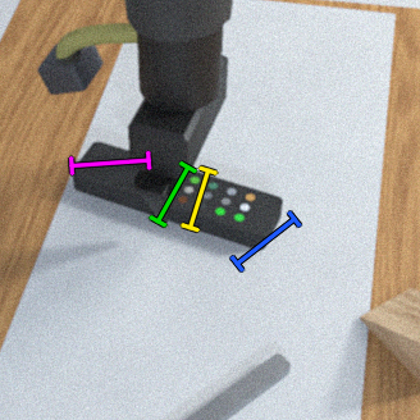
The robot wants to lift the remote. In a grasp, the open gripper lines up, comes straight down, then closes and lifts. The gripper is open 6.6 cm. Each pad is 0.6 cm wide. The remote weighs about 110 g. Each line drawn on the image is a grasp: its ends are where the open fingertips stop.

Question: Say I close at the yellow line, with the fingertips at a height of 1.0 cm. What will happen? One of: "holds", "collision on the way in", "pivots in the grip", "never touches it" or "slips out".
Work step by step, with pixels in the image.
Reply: Open fingertips: (190, 227) and (208, 170)
Way in: clear.
The fingers overlap it by 0.9 cm from their tips.
Width at the pads: 4.5 cm
Once gripped, the pads press on it about 10° from head-on.
Weight: about 110 g
Center of mass: (175, 193), 2.1 cm horizontally from the middle of where it's gripped
The pads can hold that.
Answer: holds
